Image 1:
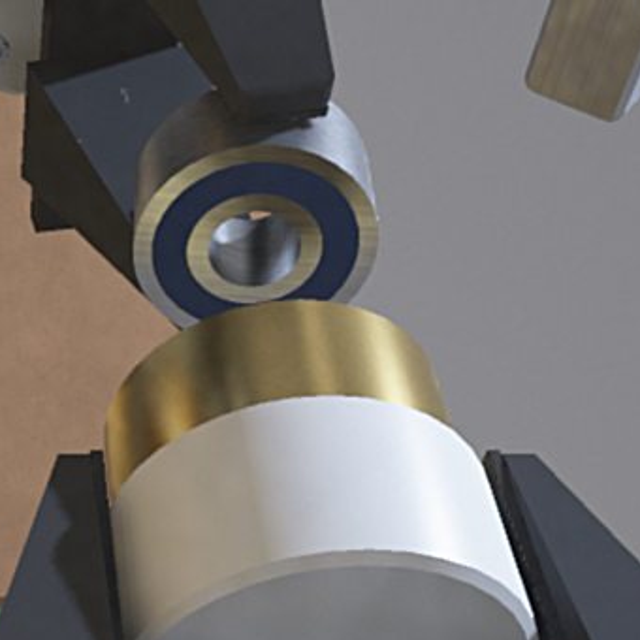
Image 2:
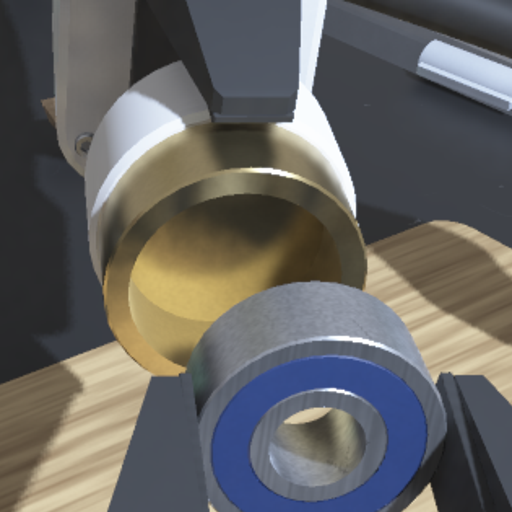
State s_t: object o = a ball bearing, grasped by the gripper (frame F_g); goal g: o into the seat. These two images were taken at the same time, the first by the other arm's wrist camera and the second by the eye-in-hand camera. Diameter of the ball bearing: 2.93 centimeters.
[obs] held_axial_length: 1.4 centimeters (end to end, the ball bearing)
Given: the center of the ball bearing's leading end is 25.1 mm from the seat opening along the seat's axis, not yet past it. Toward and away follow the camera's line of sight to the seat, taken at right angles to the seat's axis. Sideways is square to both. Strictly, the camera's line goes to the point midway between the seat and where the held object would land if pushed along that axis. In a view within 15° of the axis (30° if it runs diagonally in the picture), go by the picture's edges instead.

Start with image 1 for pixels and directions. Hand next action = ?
Swing the ball bearing's tail end 5.3 degrees left and 3.6 degrees to the near side, pivoting on its leading end. Move the ball bearing 2.7 mm left and 4.3 mm to the far side. Then slide it straight in.
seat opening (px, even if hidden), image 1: [268, 424]
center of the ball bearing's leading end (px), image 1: [254, 250]
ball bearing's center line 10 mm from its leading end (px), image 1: [251, 202]
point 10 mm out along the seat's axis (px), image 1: [255, 364]
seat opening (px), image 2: [233, 288]
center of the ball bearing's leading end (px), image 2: [299, 386]
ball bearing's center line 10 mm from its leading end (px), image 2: [311, 428]
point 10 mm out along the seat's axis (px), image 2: [242, 327]
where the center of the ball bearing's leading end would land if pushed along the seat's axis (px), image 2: [270, 281]
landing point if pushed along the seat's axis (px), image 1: [286, 392]
